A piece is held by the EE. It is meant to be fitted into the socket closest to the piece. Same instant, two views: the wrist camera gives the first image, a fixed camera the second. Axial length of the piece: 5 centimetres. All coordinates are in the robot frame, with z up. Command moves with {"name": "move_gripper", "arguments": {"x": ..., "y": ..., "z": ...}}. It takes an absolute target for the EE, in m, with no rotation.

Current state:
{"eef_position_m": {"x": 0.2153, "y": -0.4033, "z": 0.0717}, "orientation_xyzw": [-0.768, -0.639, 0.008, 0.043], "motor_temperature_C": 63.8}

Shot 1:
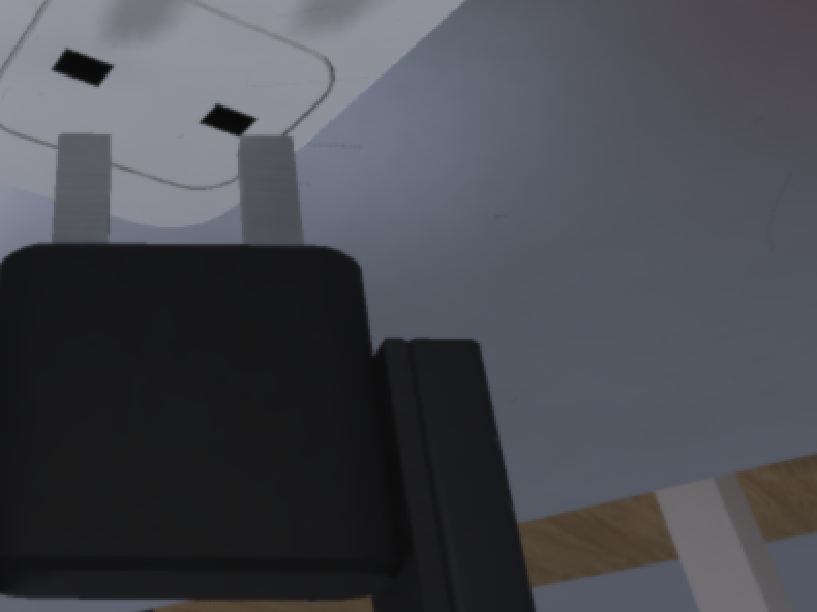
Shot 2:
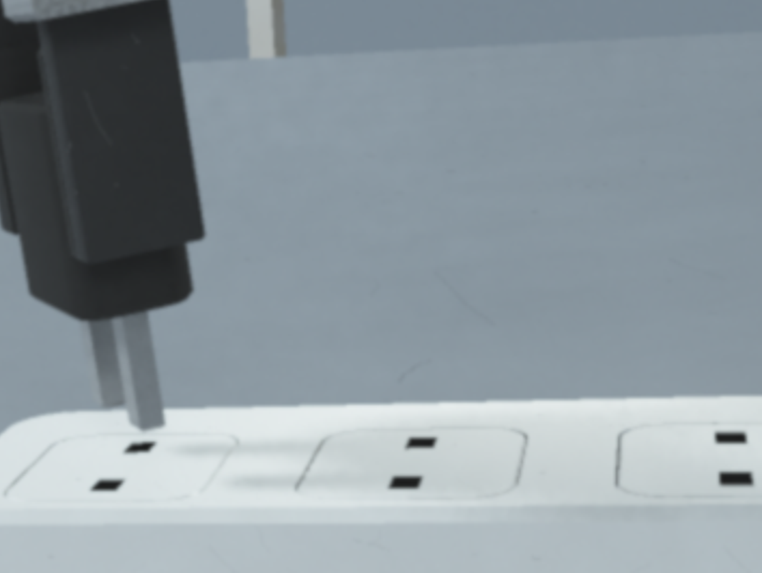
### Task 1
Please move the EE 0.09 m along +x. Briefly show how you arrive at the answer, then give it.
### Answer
Now at {"x": 0.2153, "y": -0.4033, "z": 0.0717}
Move by {"x": 0.0900, "y": 0.0000, "z": 0.0000}
x: 0.2153 + 0.0900 = 0.3053
y: -0.4033 + 0.0000 = -0.4033
z: 0.0717 + 0.0000 = 0.0717
Answer: {"name": "move_gripper", "arguments": {"x": 0.3053, "y": -0.4033, "z": 0.0717}}
